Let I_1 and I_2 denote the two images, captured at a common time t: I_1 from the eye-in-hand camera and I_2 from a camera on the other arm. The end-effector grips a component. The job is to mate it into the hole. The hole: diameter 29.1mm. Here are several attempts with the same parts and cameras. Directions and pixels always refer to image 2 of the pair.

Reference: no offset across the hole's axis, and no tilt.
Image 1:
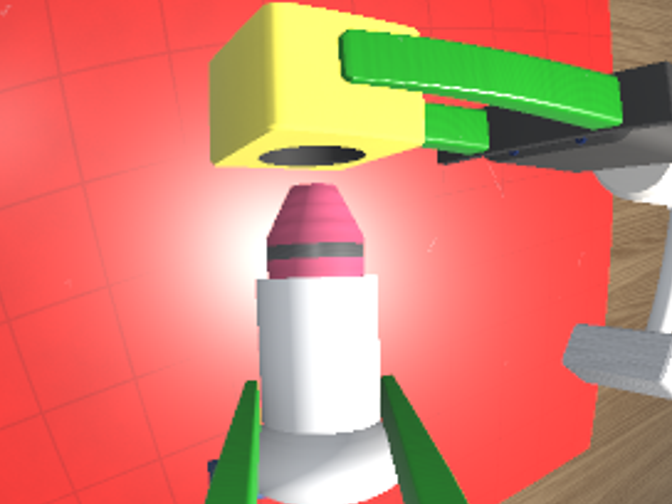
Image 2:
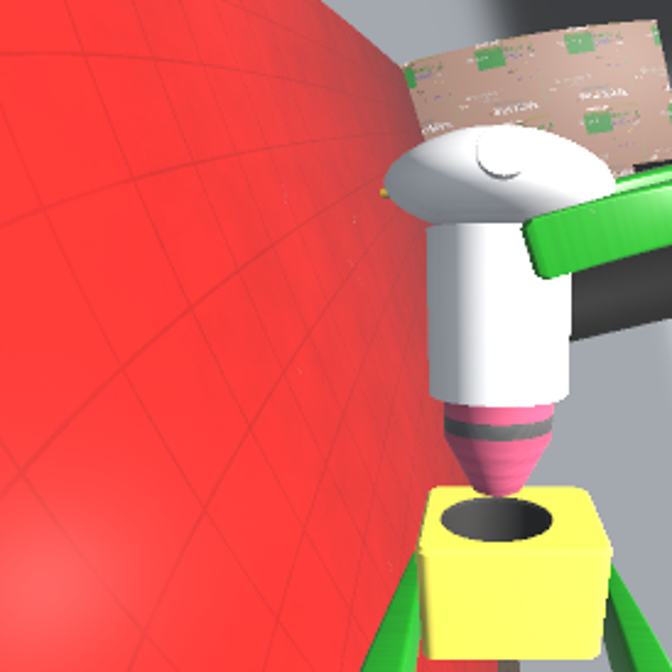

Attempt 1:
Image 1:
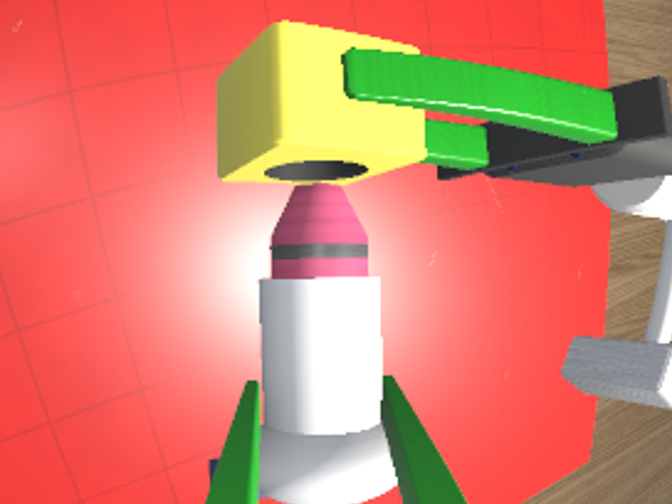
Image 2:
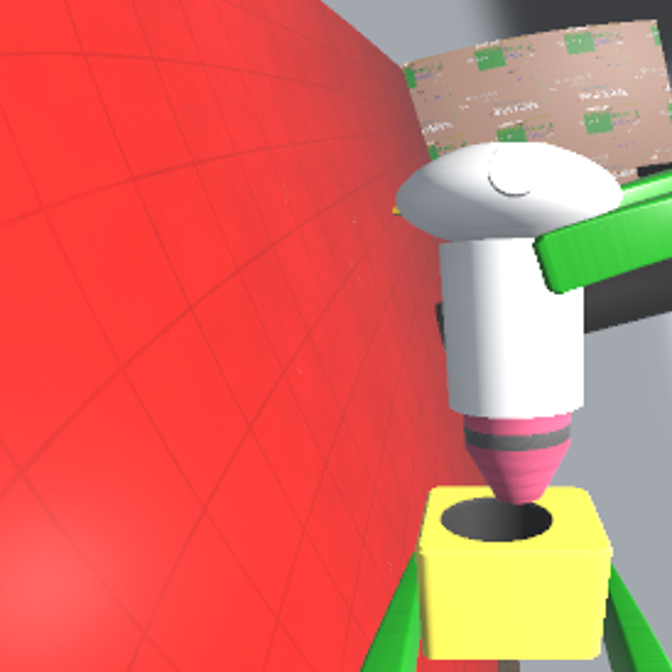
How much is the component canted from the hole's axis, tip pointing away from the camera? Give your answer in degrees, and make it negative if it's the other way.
1

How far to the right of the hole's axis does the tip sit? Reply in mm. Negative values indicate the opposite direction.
5.9

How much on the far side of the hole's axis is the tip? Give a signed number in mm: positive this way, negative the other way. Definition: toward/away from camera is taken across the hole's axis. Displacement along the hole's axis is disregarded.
3.2

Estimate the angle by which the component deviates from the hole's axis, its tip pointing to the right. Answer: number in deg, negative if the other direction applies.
3

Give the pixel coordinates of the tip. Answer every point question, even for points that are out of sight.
x=518, y=494

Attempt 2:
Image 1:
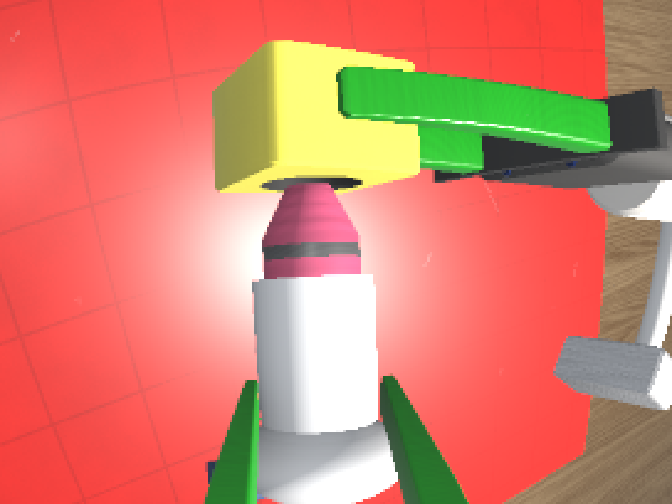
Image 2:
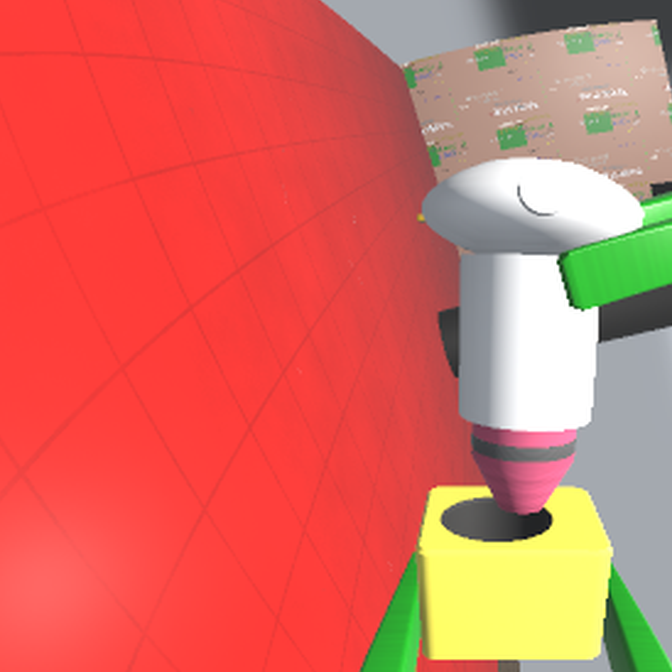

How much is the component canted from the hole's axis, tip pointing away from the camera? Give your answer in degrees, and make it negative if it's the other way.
0

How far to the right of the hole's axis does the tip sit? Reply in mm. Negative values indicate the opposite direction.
6.5

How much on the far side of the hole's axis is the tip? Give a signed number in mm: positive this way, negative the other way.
5.1

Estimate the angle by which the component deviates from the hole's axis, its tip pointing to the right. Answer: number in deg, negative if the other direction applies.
-1

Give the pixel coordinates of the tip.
x=520, y=504
